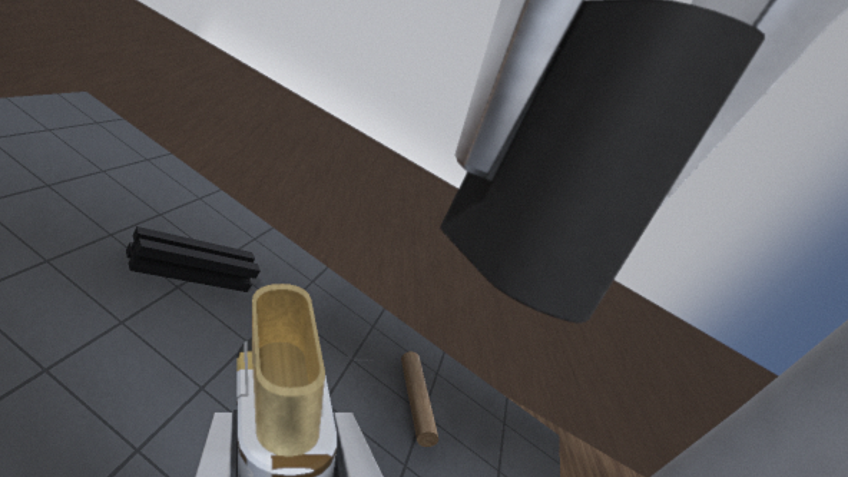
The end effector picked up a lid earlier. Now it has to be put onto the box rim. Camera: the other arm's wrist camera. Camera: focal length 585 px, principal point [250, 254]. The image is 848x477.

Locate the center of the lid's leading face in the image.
[504, 268]

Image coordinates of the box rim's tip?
[285, 333]

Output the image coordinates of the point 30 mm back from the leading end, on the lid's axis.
[627, 42]

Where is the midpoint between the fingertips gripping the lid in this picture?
[538, 195]

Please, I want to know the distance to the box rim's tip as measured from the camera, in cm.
9.1 cm

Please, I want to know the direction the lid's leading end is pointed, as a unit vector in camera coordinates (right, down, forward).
[-0.32, 0.88, 0.35]

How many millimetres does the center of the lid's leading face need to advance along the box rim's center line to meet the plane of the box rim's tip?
14.8 mm

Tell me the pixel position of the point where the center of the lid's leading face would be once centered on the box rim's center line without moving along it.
[289, 252]

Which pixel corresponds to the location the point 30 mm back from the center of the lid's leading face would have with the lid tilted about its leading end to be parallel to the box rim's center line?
[572, 34]

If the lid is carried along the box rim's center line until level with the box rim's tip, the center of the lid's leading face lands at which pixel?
[480, 350]

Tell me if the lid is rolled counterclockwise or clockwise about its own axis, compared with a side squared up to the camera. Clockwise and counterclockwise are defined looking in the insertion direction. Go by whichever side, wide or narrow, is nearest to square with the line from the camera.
counterclockwise

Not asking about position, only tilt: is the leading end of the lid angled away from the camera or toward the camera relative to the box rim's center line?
toward

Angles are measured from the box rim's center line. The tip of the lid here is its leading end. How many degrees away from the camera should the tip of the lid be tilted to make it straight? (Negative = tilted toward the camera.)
16°

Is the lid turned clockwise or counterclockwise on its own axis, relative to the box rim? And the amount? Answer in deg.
clockwise, 3°

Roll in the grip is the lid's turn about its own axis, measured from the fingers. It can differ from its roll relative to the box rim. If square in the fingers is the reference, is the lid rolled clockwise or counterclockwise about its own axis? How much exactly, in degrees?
counterclockwise, 12°

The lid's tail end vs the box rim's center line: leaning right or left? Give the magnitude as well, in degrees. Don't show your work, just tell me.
right, 15°

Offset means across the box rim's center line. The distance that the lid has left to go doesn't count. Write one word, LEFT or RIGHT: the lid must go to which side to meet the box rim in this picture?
LEFT

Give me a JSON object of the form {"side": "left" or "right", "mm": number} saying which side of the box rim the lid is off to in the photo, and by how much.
{"side": "right", "mm": 28.4}

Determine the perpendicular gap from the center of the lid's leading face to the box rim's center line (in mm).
28.8 mm
